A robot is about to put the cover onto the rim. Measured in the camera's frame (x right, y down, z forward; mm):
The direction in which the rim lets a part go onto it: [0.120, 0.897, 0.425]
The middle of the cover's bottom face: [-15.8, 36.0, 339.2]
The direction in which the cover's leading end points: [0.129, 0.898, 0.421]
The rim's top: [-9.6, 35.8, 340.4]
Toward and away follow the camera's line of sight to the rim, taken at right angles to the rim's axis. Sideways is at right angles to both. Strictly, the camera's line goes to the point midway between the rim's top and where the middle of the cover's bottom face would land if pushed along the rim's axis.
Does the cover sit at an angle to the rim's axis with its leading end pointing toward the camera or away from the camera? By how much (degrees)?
0 degrees
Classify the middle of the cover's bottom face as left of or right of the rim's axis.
left
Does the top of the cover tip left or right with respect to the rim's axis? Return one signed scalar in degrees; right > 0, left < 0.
-1
